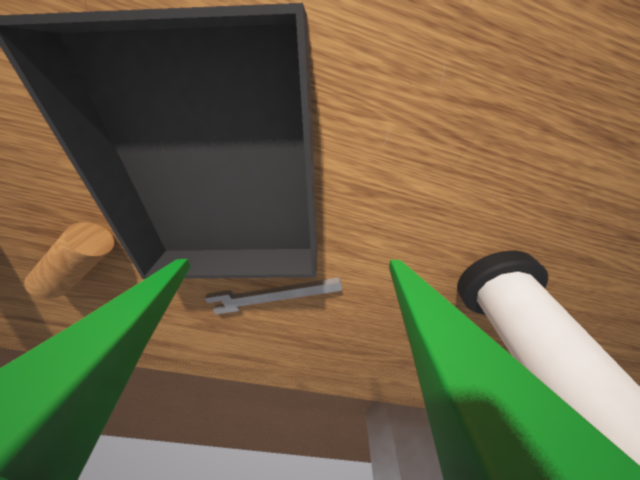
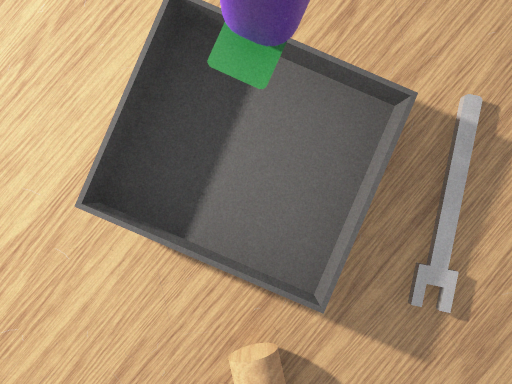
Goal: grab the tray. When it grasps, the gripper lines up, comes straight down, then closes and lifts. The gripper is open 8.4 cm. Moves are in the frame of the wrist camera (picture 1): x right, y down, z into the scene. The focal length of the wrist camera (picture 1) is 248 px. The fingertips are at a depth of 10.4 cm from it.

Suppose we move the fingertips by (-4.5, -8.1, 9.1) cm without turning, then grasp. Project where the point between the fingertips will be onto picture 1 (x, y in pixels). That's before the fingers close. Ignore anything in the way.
(246, 149)

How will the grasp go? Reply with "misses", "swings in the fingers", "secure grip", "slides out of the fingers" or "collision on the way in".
collision on the way in
